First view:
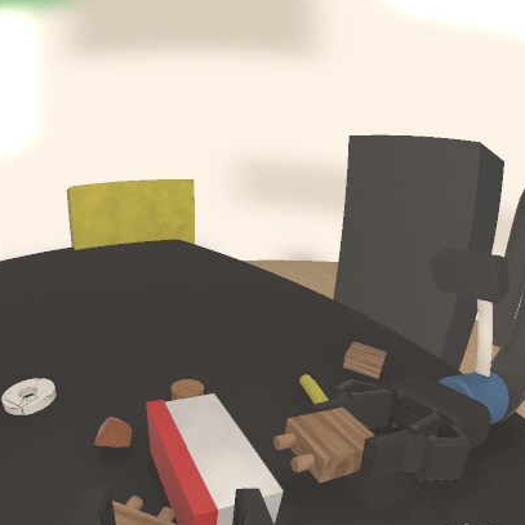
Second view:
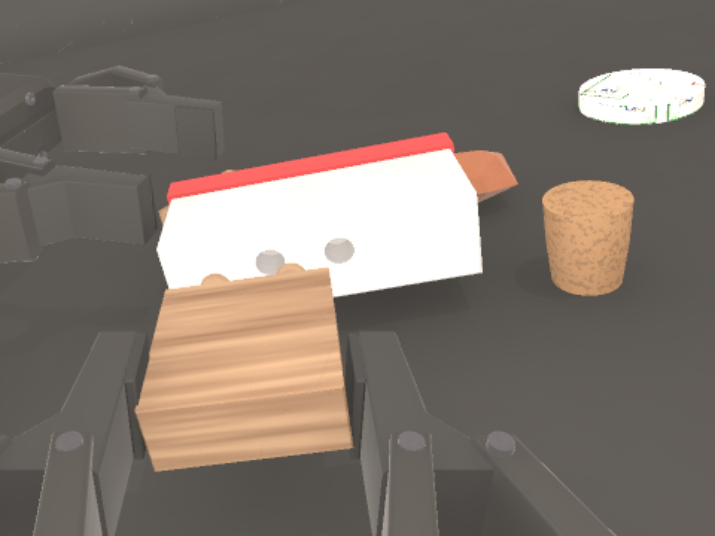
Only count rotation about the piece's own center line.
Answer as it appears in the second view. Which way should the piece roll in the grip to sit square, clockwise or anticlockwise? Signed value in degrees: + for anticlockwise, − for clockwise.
-9

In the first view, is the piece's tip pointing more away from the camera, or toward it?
toward

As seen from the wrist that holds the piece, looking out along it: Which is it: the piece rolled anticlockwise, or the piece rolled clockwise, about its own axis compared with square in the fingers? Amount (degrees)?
9 degrees anticlockwise
